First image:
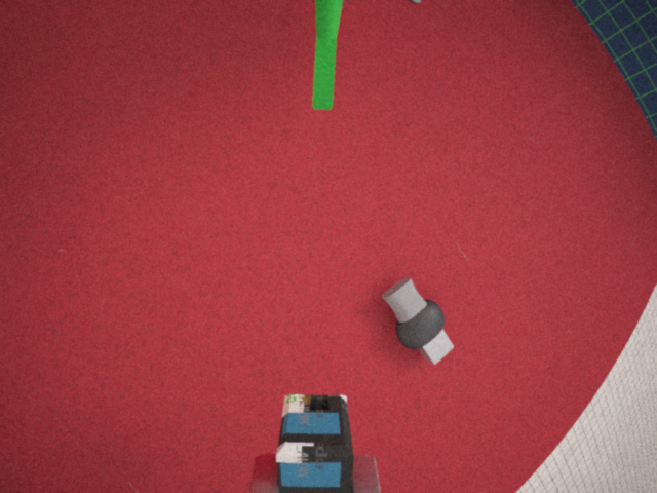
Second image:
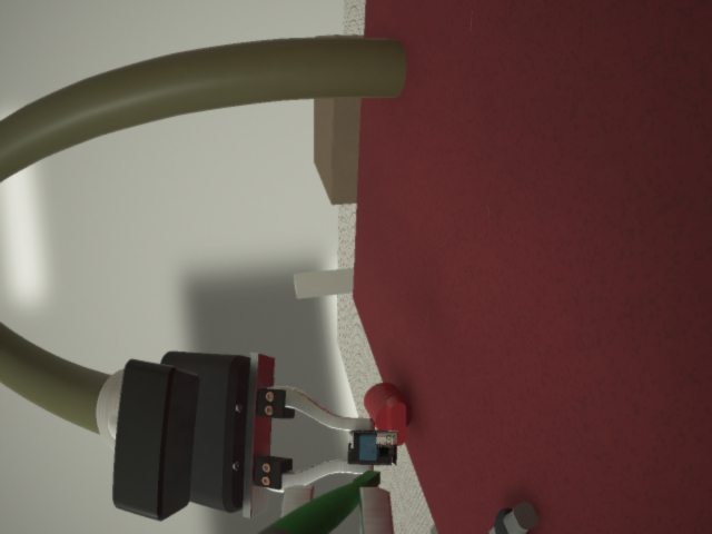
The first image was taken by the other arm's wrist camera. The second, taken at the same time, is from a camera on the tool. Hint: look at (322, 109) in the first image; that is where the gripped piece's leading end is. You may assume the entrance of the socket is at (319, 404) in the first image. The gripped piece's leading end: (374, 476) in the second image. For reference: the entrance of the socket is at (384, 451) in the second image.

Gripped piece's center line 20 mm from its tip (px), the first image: (327, 23)
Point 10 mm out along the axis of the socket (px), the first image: (320, 372)
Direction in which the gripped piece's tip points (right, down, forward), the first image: [-0.06, 0.93, 0.35]
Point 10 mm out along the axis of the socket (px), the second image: (383, 454)
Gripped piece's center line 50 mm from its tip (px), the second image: (310, 522)
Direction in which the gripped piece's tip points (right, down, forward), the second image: [0.30, 0.31, 0.90]
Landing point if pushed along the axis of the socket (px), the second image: (384, 450)
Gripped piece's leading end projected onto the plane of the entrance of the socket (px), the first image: (316, 403)

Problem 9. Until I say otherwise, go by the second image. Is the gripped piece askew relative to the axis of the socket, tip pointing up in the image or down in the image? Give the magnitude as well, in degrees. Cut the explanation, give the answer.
Up, 1°

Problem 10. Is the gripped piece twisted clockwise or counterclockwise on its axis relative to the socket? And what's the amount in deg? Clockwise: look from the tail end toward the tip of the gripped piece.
0°

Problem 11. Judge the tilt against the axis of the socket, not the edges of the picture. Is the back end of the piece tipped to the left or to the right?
left

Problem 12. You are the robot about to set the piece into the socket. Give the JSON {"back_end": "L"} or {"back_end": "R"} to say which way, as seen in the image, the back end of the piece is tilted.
{"back_end": "L"}

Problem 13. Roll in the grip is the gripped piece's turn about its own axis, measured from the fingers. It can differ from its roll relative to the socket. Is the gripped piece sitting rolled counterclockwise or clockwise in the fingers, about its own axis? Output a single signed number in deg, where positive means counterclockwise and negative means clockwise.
0
